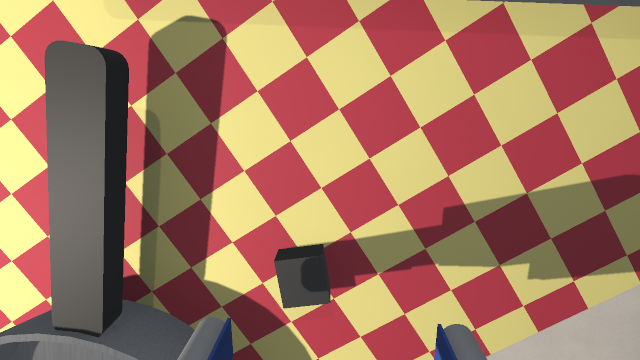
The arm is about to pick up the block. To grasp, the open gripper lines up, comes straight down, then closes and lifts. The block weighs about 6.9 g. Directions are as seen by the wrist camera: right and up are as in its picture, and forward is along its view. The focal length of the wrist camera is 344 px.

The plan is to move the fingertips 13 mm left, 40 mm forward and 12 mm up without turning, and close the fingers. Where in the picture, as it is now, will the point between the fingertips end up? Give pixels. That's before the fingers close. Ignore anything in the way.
(302, 277)

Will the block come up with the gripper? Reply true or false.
true
